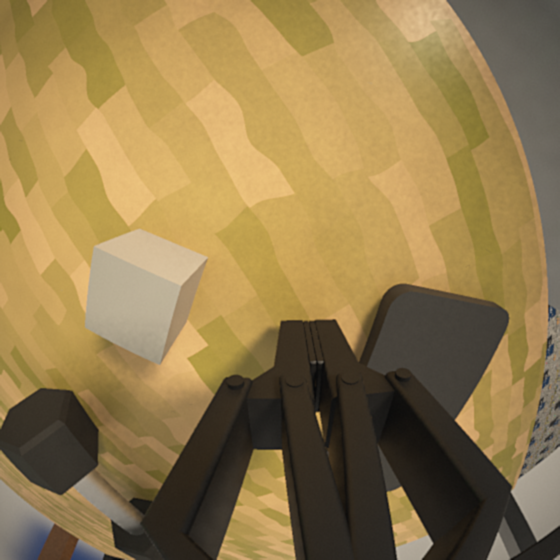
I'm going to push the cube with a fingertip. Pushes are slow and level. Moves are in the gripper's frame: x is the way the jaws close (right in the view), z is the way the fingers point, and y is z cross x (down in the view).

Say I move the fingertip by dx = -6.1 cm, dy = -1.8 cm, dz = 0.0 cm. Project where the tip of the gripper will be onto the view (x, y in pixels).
(154, 304)

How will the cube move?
It slides, and turns clockwise by about 25° (seen from above).
